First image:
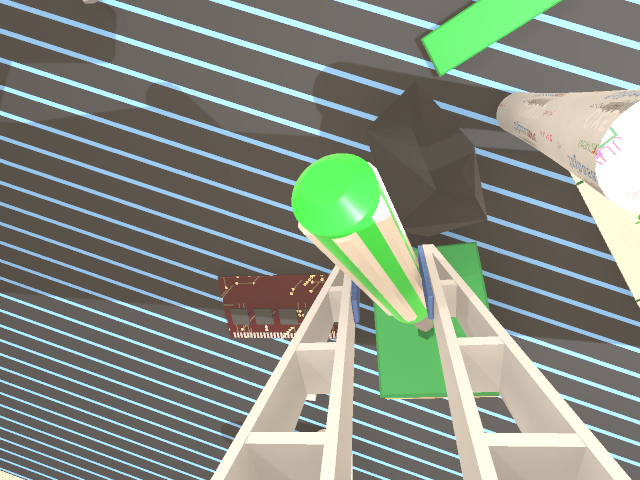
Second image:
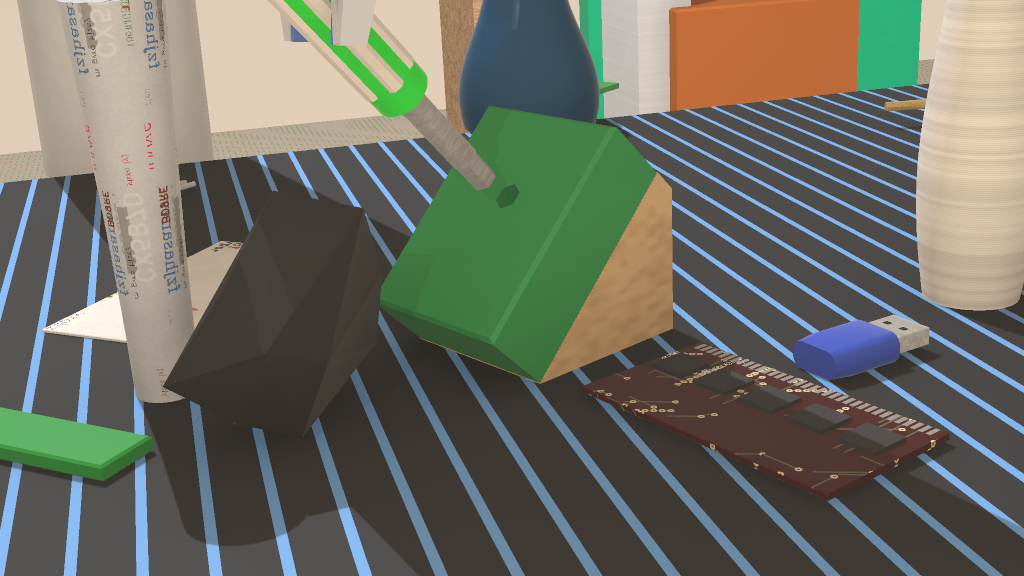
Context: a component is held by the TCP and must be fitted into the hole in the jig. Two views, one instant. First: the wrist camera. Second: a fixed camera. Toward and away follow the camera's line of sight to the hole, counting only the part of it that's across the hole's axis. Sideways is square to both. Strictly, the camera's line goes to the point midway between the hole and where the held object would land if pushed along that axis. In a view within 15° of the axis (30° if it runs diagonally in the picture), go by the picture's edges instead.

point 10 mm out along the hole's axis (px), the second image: (484, 174)
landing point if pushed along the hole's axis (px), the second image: (505, 200)
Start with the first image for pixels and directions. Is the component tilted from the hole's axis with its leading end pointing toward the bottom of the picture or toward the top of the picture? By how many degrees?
0°
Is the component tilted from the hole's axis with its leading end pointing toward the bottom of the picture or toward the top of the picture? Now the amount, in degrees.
0°
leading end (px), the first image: (425, 323)
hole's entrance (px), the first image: (425, 330)
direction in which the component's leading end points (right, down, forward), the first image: [0.36, 0.37, 0.86]
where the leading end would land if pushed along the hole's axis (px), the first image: (425, 328)
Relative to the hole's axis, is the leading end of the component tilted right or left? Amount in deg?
6° right
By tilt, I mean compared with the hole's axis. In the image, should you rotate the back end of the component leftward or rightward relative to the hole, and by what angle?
Rightward, 6°
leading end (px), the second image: (484, 180)
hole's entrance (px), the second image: (507, 196)
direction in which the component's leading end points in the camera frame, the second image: [0.48, 0.46, 0.75]
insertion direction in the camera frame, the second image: [0.55, 0.49, 0.68]
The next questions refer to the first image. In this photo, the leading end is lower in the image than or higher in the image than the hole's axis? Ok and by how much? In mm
1.1 mm higher
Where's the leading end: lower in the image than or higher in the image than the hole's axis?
higher
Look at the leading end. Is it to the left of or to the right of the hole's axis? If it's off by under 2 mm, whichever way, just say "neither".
neither
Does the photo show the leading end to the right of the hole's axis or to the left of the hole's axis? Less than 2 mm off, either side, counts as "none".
none
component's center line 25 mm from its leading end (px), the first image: (415, 310)
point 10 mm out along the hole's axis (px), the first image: (425, 326)
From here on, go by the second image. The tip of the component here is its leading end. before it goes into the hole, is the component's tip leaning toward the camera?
no
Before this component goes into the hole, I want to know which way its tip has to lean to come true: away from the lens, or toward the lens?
Toward the lens
